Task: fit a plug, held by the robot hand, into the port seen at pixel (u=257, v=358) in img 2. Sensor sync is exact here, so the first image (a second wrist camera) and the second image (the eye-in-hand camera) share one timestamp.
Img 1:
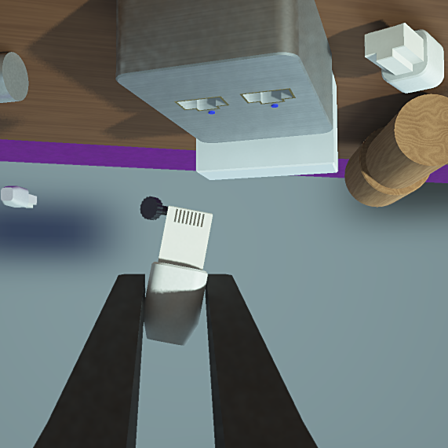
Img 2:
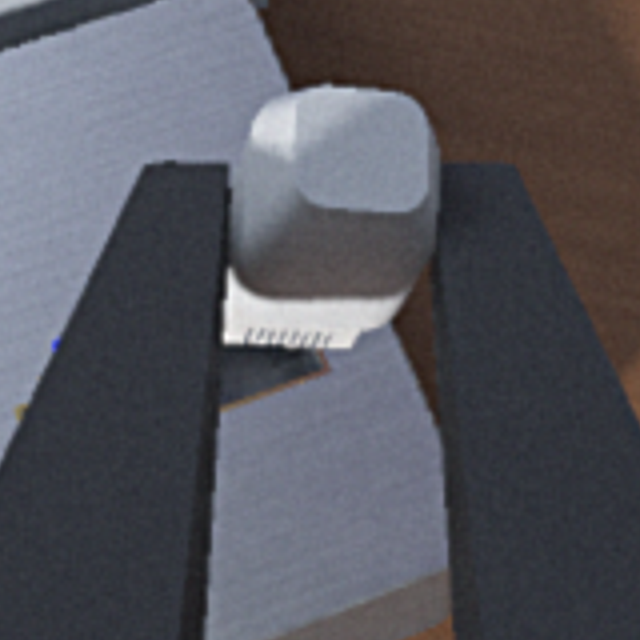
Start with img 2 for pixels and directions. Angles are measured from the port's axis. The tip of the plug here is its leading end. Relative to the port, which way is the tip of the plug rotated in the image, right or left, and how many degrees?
Left, 10 degrees

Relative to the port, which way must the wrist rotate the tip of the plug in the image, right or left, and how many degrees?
Right, 10 degrees

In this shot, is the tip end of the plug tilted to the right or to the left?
It's tilted to the left.

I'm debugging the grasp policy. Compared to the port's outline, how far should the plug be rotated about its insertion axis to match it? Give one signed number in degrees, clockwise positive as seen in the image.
-21°

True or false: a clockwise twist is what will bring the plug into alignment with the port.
False

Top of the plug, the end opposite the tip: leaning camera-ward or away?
Camera-ward

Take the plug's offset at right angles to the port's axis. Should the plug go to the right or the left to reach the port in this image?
The left

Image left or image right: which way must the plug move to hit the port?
Image left

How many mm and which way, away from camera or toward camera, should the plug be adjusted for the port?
7.1 mm away from the camera.

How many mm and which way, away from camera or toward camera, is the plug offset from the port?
7.1 mm toward the camera.
